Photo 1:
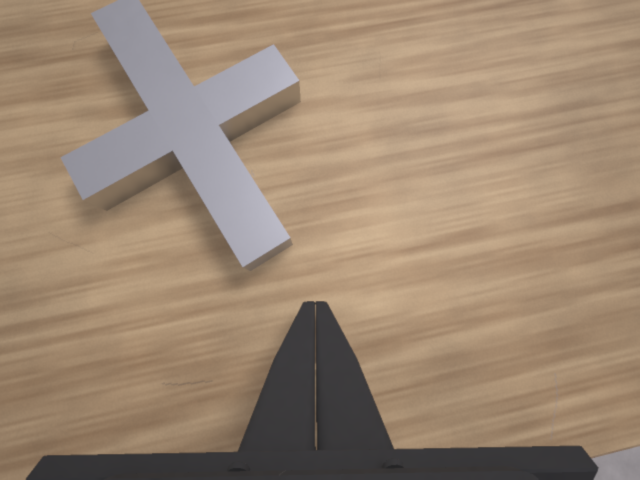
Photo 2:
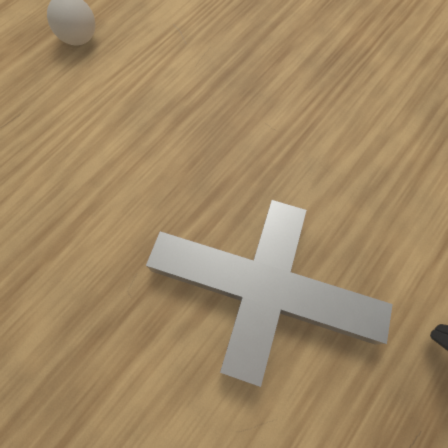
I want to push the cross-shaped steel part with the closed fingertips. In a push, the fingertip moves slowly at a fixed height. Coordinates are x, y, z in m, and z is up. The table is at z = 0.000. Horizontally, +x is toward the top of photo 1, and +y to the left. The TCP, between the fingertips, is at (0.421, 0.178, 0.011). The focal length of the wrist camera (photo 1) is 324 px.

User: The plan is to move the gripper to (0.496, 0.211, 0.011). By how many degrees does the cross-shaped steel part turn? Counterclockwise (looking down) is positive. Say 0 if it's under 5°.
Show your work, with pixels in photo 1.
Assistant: The push goes from (315, 303) to (252, 154).
In photo 1, it goes mostly up.
The center of mass is at (190, 127).
The push's line passes right of the center of mass.
Pushing up, right of the center of mass, turns it counterclockwise.
Answer: 10
